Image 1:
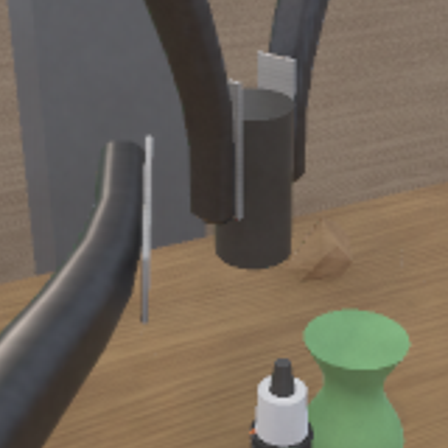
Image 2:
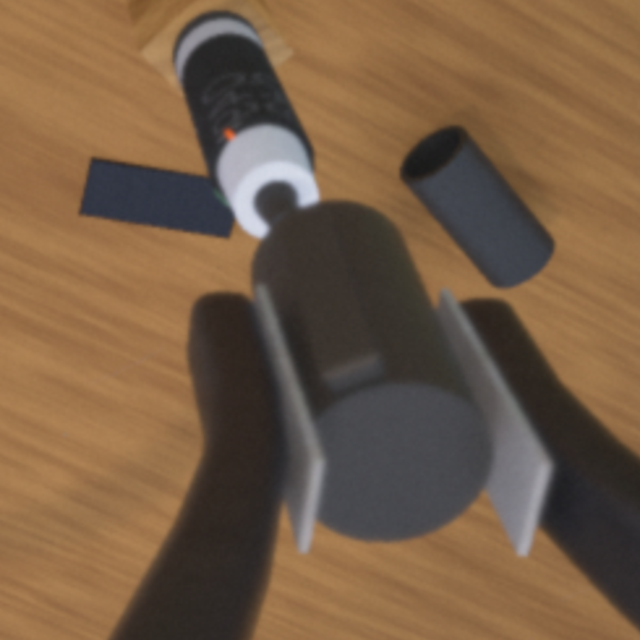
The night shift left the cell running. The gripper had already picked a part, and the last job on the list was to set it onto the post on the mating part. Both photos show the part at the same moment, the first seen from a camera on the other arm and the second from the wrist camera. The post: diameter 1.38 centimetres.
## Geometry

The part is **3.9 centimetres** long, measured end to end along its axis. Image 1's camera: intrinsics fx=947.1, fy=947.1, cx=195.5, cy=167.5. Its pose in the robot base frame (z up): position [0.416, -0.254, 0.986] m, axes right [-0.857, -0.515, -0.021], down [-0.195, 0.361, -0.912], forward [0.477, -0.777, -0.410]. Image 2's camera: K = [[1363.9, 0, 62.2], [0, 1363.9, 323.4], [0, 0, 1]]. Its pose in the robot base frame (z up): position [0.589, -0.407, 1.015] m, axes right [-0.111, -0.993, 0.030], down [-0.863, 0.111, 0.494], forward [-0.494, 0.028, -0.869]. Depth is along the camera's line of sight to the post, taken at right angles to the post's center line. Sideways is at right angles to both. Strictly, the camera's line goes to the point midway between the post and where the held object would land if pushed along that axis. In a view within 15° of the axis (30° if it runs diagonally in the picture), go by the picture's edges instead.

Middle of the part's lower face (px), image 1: [253, 249]
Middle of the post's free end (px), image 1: [282, 362]
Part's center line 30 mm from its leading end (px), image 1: [253, 138]
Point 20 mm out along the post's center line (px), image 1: [284, 295]
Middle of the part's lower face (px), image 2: [328, 269]
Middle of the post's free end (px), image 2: [285, 225]
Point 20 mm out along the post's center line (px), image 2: [312, 292]
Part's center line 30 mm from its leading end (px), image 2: [375, 413]
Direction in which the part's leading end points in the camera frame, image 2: [0.01, -0.51, 0.86]
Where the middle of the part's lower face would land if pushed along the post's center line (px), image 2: [285, 169]
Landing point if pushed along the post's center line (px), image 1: [252, 352]
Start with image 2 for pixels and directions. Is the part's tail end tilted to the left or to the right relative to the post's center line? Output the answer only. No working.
Left
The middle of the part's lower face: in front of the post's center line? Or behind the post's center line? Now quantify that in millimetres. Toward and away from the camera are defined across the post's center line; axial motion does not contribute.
In front, 8.2 mm
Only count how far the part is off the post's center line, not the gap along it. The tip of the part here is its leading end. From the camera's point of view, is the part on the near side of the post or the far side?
The near side.
